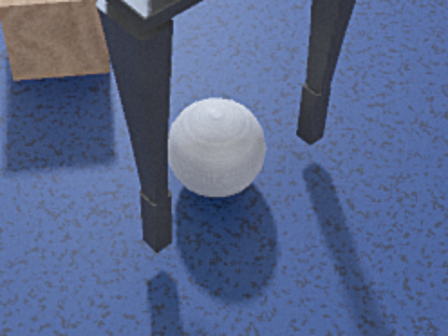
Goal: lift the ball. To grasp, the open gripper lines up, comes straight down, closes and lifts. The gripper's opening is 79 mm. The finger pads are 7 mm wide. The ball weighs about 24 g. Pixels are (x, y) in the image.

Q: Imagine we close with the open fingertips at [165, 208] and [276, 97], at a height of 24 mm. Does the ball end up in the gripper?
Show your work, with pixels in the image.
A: Way in: clear.
The fingers overlap it by 18 mm from their tips.
Width at the pads: 41 mm
Once gripped, the pads press on it about 15° from head-on.
Weight: about 24 g
Center of mass: [216, 147], 5 mm horizontally from the middle of where it's gripped
The pads can hold that.
Answer: Yes.
